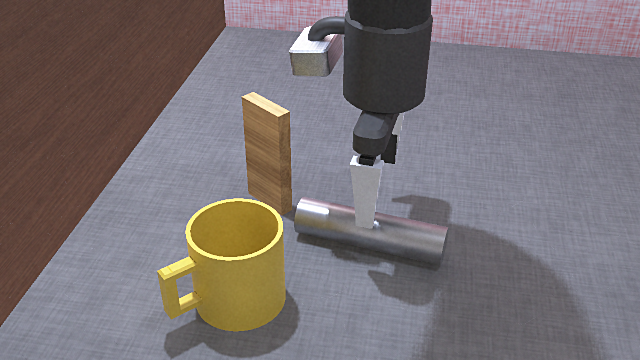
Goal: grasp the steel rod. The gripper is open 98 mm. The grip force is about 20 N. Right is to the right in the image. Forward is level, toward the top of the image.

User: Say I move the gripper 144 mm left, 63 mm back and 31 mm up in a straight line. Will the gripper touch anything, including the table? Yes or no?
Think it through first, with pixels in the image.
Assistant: Path of the gripper's tip: (377, 191) to (208, 206)
Height above the table: 46 mm to 76 mm
After 67 mm, a finger hits the mug at (281, 218).
Answer: Yes
